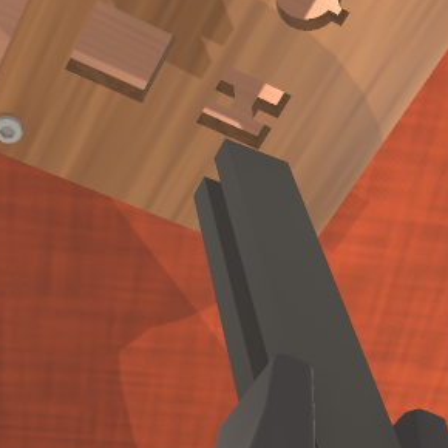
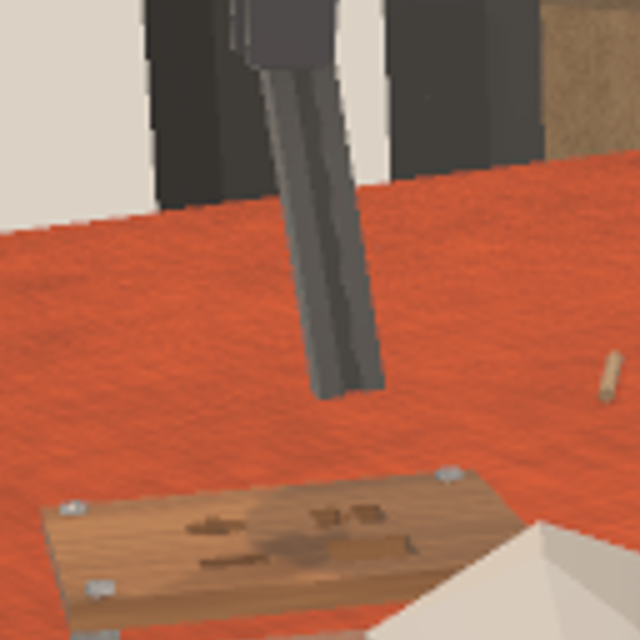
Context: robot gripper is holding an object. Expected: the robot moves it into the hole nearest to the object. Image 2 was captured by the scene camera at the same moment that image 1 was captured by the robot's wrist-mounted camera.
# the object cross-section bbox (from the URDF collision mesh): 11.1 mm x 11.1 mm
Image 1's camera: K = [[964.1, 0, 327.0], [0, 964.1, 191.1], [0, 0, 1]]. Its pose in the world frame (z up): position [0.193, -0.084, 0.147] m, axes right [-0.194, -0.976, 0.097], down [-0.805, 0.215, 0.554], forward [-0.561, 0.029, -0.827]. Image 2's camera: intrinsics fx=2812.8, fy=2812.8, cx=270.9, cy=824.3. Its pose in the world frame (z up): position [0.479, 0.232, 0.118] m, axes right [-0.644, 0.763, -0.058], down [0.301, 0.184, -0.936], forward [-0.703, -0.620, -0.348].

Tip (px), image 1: (240, 179)
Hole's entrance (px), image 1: (243, 109)
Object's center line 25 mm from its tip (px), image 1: (269, 272)
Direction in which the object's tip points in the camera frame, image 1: [-0.23, -0.52, 0.83]
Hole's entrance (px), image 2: (348, 515)
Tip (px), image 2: (348, 391)
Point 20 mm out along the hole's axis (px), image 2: (342, 400)
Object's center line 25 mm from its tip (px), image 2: (325, 243)
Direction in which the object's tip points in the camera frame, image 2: [0.16, 0.95, 0.26]
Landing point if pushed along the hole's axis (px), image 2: (354, 515)
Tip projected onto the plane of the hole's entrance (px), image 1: (237, 112)
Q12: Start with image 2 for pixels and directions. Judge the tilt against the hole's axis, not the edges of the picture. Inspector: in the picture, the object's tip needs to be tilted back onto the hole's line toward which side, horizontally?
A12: Left
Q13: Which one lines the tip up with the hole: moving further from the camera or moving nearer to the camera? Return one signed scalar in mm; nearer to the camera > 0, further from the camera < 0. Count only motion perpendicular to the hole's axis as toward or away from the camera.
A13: 0
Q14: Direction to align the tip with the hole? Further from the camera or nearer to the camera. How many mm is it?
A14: 0 mm
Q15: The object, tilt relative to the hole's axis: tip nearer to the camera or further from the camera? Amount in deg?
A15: Nearer, 4.8 degrees
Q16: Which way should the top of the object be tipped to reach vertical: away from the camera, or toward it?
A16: toward
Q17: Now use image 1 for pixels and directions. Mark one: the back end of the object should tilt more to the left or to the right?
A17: left
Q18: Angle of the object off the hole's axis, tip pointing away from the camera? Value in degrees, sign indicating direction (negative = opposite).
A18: +1.8
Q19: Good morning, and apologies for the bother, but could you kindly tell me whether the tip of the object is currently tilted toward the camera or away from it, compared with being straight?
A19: Away
